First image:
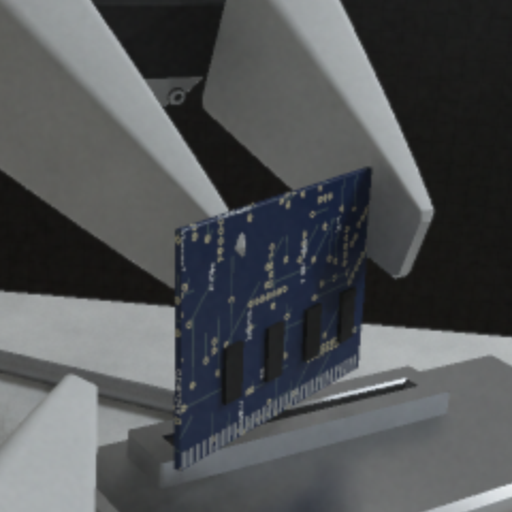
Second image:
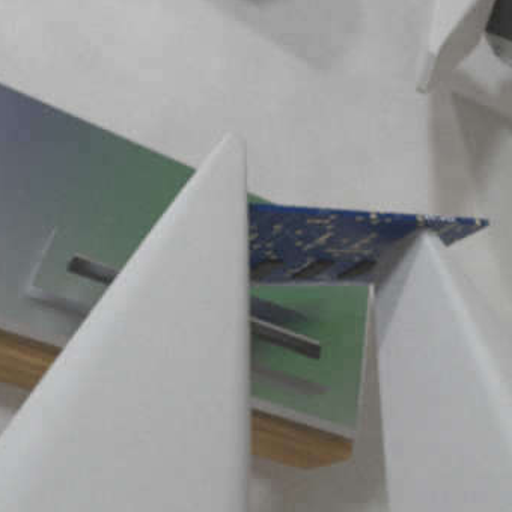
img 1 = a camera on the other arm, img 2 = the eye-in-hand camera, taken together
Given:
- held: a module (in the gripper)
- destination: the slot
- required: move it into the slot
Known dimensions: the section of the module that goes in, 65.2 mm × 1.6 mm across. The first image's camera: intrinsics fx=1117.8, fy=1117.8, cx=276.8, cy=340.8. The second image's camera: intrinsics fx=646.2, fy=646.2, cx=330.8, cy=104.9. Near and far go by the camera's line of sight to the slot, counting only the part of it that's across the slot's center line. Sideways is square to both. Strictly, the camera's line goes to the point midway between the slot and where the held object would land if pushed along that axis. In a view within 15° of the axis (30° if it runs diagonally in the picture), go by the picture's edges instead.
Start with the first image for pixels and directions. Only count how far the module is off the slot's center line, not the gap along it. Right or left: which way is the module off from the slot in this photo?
It's off to the left.
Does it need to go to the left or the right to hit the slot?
right
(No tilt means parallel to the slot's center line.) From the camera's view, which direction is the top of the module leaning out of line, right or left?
Left
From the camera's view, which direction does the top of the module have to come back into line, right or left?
Right
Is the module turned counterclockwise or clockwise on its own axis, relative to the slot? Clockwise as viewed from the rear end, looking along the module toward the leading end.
Counterclockwise
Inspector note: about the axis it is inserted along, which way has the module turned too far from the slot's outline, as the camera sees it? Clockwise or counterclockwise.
counterclockwise
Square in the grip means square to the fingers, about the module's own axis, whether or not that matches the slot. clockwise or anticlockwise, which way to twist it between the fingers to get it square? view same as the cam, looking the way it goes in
clockwise
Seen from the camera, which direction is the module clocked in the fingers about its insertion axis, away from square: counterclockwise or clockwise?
counterclockwise
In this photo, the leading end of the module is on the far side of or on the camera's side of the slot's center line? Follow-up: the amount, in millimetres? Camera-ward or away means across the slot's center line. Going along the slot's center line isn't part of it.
Camera's side, 15.4 mm
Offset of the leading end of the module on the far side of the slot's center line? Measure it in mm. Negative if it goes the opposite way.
-15.4
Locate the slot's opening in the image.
[298, 409]
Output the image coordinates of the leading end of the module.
[275, 413]
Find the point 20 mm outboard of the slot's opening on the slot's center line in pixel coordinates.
[305, 329]
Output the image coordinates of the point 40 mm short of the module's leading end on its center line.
[283, 235]
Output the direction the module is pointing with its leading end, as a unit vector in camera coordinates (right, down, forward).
[-0.04, 0.92, 0.38]
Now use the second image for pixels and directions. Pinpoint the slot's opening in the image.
[203, 309]
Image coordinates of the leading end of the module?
[268, 284]
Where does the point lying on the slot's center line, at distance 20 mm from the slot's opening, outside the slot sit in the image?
[239, 283]
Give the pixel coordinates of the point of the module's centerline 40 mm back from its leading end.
[357, 229]
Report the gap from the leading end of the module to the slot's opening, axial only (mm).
6.2 mm
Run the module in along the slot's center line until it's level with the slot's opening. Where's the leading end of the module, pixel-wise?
[257, 291]
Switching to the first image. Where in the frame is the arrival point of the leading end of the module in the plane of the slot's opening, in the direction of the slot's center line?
[273, 439]
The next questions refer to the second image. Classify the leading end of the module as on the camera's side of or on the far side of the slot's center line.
Far side
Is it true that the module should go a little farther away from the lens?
No
